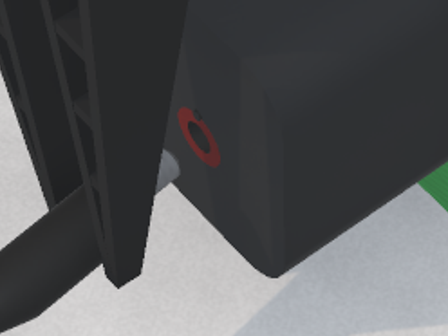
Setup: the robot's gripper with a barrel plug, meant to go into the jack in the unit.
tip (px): (171, 159)
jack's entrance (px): (199, 137)
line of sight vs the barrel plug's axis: 64.9 degrees
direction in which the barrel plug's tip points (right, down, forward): [0.65, -0.52, 0.56]
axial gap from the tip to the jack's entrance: 6.1 mm
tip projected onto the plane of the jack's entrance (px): (202, 139)
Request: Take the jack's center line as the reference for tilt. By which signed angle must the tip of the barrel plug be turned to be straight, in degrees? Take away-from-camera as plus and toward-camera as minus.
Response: -5.8°
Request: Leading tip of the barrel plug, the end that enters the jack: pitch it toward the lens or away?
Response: Toward the lens
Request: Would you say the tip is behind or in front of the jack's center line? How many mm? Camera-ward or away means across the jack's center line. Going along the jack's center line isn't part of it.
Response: in front, 0.4 mm
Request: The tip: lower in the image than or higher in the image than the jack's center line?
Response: lower
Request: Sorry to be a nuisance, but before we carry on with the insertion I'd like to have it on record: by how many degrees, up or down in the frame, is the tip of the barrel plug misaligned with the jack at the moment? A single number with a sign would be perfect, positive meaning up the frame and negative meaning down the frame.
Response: +6.1°
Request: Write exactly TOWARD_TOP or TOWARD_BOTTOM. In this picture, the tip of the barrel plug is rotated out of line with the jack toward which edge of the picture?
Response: TOWARD_TOP
